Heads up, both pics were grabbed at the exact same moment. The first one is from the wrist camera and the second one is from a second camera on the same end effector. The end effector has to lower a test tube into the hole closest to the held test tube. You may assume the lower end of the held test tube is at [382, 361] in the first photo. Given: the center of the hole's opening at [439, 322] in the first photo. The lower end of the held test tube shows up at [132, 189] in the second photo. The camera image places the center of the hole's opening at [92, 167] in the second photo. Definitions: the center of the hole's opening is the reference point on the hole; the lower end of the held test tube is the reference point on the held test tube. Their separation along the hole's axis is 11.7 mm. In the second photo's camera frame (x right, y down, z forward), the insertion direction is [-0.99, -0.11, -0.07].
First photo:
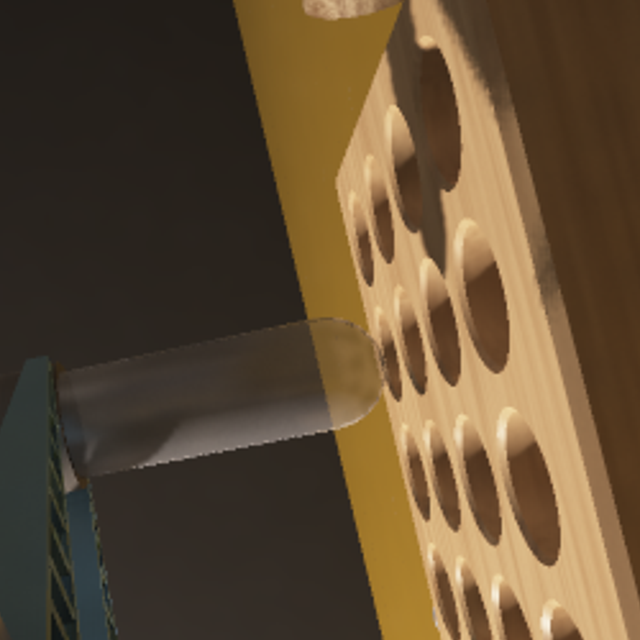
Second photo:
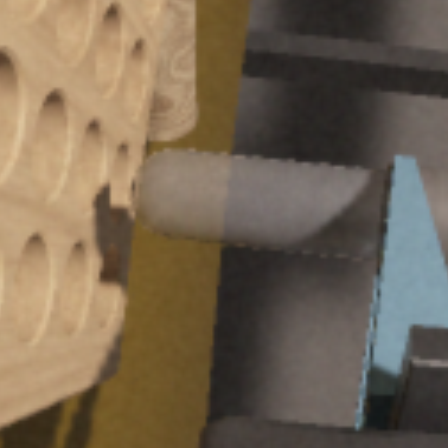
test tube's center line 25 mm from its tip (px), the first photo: [242, 390]
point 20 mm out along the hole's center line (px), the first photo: [326, 345]
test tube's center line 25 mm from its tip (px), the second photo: [240, 201]
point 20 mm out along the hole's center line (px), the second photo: [174, 176]
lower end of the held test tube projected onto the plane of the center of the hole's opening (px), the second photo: [83, 183]
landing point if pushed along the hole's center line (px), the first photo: [451, 347]

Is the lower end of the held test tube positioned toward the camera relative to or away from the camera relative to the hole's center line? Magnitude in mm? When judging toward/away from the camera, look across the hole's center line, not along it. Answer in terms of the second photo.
6 mm toward

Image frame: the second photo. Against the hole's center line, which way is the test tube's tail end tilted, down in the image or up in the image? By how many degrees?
0 degrees

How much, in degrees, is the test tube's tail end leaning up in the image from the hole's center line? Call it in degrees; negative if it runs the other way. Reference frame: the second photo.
0

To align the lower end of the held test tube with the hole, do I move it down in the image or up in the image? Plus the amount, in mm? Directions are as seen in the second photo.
4 mm up

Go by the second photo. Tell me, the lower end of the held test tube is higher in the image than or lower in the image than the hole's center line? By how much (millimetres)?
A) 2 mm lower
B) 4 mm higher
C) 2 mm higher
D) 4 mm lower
D
